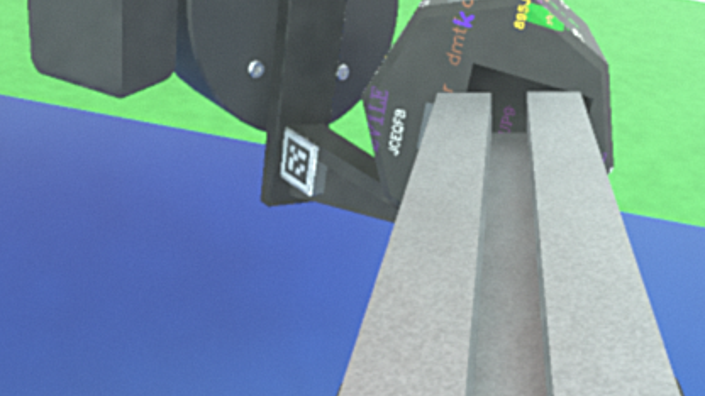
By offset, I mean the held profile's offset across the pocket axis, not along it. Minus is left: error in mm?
-2.0 mm
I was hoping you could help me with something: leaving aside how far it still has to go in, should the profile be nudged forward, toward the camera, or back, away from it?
back
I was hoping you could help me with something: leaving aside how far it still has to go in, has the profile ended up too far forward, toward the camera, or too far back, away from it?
forward
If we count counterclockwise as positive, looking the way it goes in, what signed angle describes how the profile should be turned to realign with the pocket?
-16°
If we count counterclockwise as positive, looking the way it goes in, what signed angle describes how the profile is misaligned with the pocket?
16°
